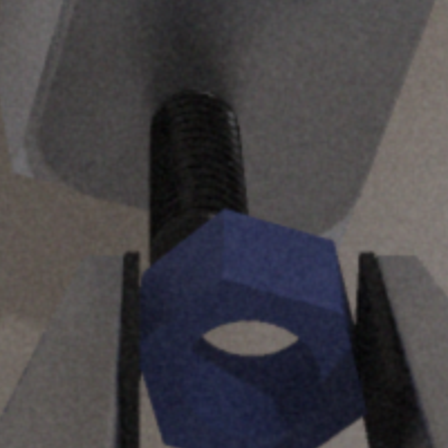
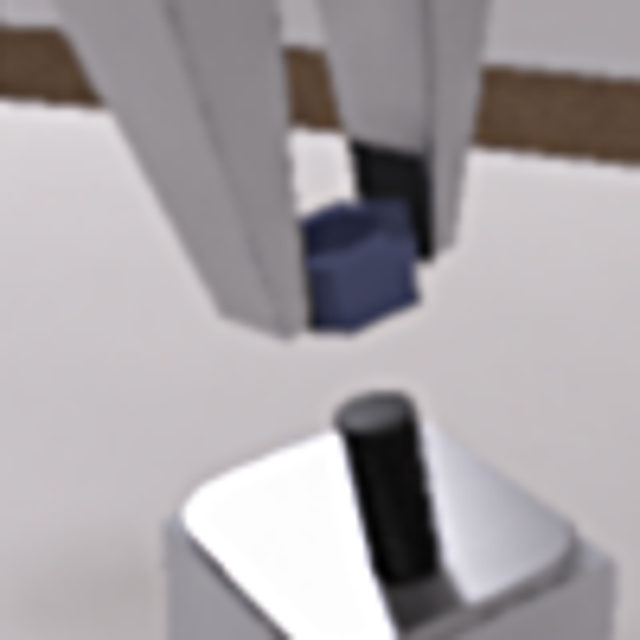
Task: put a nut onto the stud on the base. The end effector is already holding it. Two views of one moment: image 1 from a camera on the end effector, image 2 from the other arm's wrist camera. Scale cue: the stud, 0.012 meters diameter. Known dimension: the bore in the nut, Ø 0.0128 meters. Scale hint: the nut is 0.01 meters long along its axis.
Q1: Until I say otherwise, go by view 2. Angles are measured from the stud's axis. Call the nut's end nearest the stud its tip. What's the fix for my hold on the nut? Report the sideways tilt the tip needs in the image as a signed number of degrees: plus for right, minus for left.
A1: -3°
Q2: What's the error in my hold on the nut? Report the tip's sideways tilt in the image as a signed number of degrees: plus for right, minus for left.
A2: 3°
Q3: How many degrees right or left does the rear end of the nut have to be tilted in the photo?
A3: 3° right.
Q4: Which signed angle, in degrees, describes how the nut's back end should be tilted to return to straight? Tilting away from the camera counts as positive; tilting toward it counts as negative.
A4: +2°
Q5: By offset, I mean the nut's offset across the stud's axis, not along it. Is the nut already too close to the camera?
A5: No
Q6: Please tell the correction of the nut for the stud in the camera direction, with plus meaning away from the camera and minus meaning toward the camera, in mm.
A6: -7 mm
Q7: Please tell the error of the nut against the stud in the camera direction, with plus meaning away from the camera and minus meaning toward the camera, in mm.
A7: +7 mm
